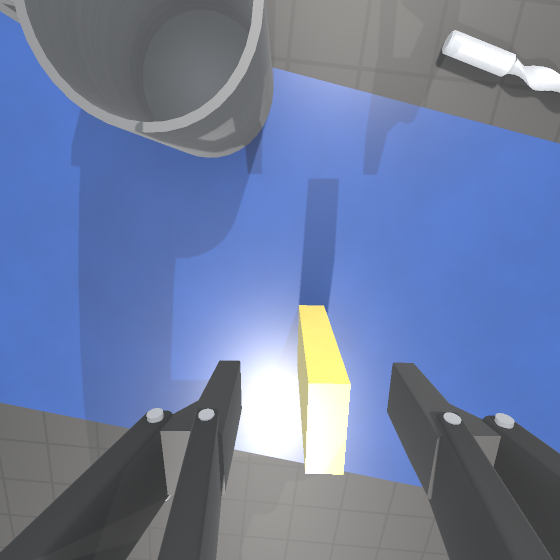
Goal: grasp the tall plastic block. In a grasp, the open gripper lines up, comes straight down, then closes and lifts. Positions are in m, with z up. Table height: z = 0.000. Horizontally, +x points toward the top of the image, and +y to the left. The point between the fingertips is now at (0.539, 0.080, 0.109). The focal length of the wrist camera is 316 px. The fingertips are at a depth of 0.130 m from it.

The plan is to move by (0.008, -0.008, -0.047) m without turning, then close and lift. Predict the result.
It slips out as the fingers close.
